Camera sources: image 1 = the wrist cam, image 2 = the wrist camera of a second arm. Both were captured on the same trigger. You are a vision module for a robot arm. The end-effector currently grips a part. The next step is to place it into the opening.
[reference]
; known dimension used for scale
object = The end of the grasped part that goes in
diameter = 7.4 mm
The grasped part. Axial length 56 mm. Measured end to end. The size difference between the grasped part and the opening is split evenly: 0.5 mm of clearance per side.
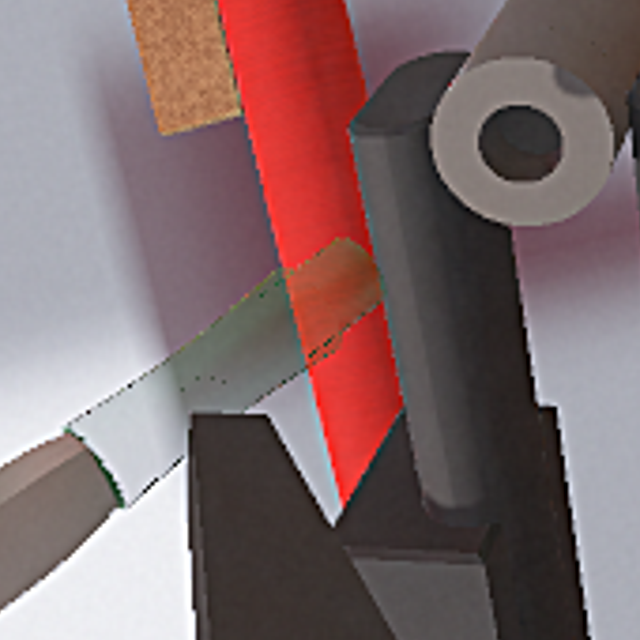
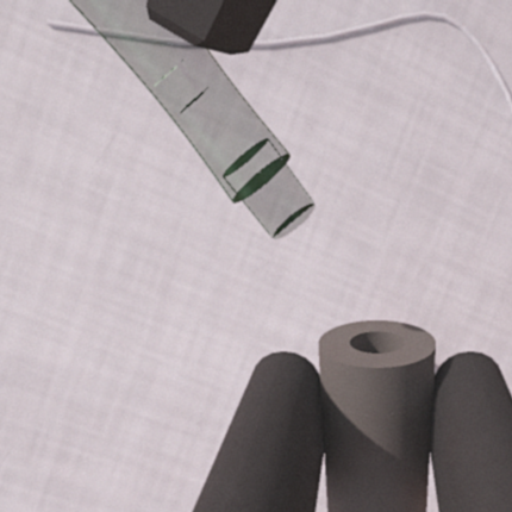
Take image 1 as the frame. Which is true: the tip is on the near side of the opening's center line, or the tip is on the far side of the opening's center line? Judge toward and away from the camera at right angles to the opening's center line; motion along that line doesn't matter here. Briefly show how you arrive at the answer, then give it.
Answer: Image 1: tip at (361, 269), opening at (520, 144)
Image 2: tip at (293, 221), opening at (377, 342)
Let g be the gap along the axis, d the offset away from image 1's camera, and s the offset to the right in image 1
s ≈ -7.0 mm
In image 1 it looks 16.6 mm out along the axis: 0.48 g + 0.87 d + 0.04 s = 16.6
In image 2 it looks 15.8 mm out along the axis: 0.92 g - 0.32 d - 0.24 s = 15.8
Solving: g = 18.5 mm, d = 9.2 mm
Final answer: Far side

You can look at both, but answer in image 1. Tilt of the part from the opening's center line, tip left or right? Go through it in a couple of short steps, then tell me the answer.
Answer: Tip at (361, 269)
30 mm back along its center line: (114, 453)
If it were straight, that would be at (244, 452)
The difference has a component of 121.2 px left
At about 11.55 px/mm, that's 121.2 / 11.55 = 10.5 mm
Its back end leans asin(10.5 / 30) = 20° that way, so its tip points right
Final answer: Right

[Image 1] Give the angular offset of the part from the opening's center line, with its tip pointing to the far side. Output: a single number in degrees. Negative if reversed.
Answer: -28

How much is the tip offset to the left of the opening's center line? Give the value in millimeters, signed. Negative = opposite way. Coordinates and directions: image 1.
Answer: 7.0
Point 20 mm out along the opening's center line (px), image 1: (465, 243)
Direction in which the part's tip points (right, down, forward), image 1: [0.78, -0.59, 0.21]
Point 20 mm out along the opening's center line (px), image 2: (377, 205)
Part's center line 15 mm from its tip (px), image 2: (215, 118)
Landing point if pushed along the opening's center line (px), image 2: (302, 349)
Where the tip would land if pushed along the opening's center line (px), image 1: (418, 179)
